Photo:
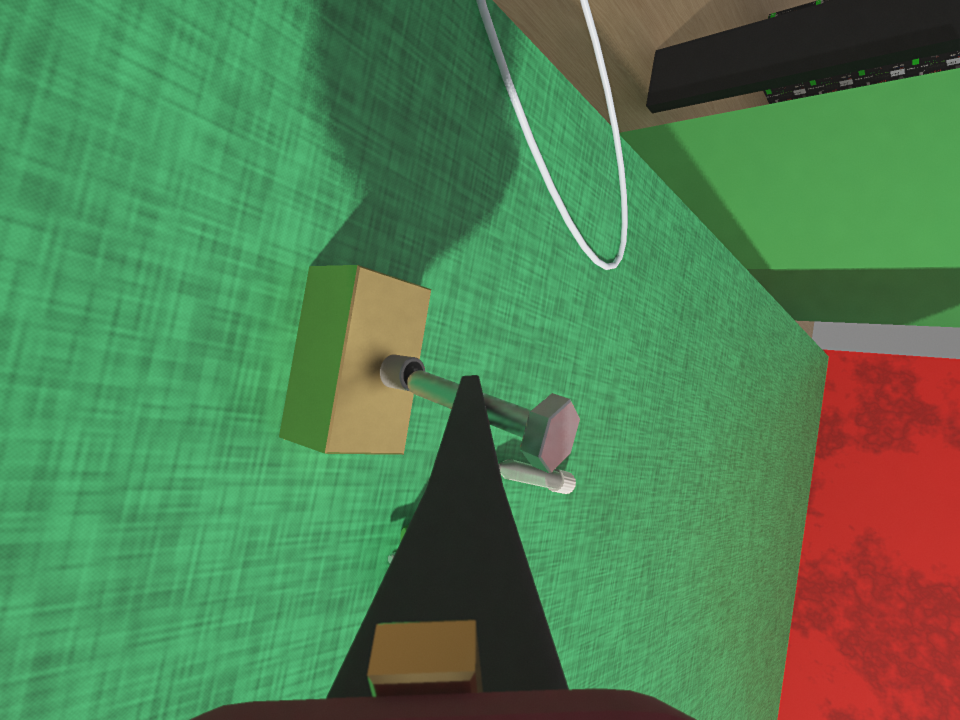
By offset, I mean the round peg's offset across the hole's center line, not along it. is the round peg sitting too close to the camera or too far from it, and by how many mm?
too close to the camera, 6.4 mm

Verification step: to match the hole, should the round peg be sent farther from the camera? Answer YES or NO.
YES

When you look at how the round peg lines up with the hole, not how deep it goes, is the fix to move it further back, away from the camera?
Yes

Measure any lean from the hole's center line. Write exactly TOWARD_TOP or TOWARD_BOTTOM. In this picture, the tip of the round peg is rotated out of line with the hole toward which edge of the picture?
TOWARD_TOP

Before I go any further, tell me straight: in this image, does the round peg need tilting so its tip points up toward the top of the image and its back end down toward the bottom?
No

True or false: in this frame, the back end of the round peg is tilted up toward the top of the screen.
False

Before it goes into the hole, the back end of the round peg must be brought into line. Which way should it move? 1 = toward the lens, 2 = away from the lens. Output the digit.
1

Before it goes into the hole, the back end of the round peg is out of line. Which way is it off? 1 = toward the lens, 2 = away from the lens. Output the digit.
2

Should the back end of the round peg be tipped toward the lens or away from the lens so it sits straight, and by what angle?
Toward the lens, 6°

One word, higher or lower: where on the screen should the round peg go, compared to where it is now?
higher
